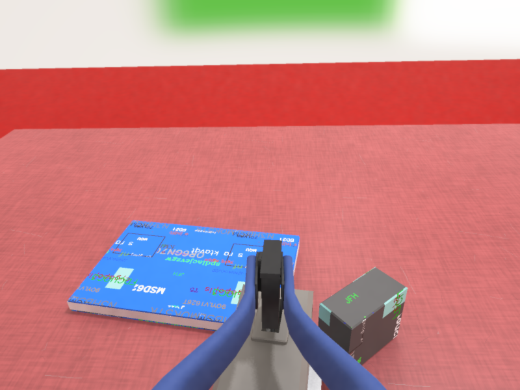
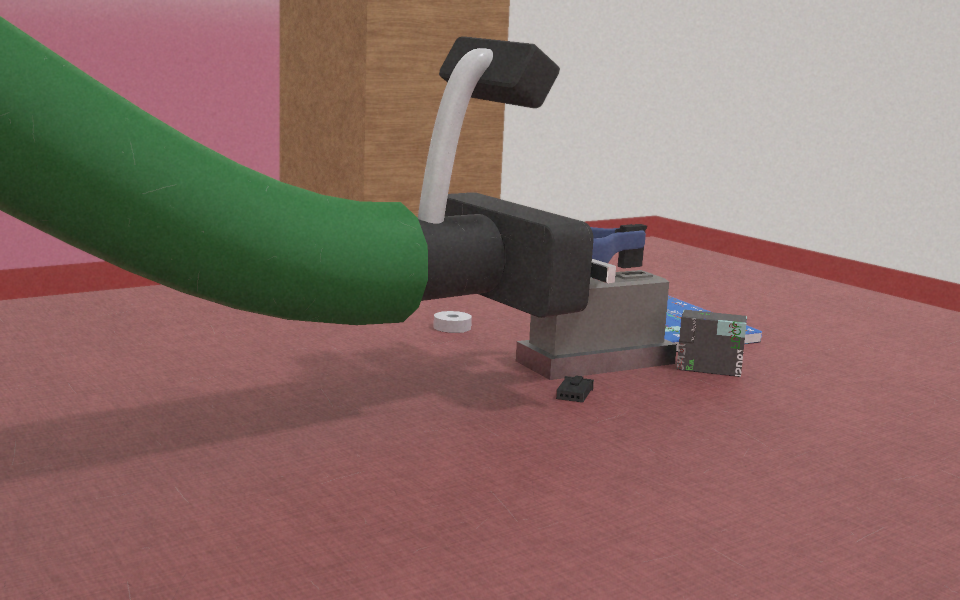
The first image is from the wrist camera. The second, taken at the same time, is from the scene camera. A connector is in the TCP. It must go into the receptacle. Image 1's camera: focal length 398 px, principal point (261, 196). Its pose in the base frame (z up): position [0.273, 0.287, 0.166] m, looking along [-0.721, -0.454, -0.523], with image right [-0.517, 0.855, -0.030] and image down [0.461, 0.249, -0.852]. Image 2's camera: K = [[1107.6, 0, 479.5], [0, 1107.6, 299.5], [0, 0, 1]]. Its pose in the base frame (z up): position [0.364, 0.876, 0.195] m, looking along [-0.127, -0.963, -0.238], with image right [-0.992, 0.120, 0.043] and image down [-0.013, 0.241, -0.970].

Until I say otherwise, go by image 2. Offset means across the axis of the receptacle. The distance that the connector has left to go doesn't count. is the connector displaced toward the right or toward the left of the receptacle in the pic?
toward the left
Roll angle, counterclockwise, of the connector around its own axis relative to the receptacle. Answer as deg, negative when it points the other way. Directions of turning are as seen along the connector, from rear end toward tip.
5
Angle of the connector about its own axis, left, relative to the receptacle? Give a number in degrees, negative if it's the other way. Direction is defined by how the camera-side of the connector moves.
-5
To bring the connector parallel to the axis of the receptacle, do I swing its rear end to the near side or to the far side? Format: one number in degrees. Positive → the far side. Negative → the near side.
1
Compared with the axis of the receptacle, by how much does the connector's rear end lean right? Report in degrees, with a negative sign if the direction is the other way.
1
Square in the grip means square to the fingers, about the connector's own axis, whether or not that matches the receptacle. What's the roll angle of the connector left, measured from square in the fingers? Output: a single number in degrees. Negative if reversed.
3
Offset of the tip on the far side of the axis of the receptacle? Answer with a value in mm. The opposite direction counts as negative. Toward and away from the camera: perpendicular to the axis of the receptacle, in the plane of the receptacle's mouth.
-1.5
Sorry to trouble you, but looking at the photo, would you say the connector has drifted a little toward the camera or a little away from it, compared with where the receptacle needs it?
toward
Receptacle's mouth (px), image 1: (273, 314)
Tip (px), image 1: (271, 312)
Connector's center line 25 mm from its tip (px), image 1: (271, 256)
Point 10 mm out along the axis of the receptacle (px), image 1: (272, 294)
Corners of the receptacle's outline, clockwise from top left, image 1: (268, 297), (284, 299), (278, 332), (261, 330)
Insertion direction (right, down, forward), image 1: [0.03, 0.85, 0.52]
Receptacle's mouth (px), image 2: (633, 273)
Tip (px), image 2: (629, 266)
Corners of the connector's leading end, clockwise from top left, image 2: (617, 266), (636, 264), (642, 266), (623, 268)
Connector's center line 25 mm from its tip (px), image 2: (633, 226)
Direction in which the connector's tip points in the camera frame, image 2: [-0.06, 0.97, 0.25]
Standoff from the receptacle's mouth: 4.1 mm
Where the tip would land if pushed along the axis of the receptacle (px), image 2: (629, 273)
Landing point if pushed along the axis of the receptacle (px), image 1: (271, 320)
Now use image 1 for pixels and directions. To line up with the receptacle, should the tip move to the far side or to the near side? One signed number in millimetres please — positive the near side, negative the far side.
-2.6
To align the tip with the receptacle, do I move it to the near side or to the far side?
Far side
